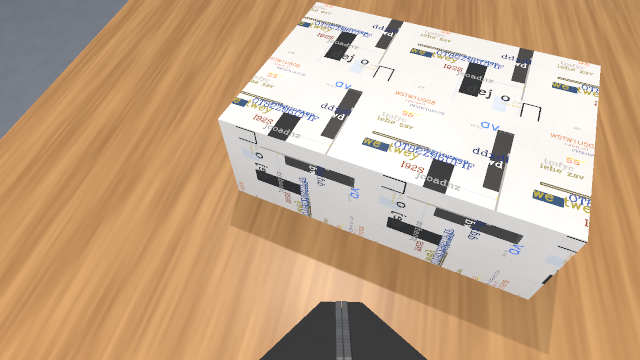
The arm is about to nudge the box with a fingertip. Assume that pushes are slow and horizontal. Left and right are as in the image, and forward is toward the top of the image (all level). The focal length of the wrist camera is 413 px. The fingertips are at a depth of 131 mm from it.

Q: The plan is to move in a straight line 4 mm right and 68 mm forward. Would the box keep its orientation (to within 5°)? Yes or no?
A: No

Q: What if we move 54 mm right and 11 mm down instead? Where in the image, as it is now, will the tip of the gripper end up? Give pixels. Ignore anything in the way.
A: (502, 330)

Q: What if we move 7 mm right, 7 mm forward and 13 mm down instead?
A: (359, 314)

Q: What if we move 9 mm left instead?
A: (313, 320)
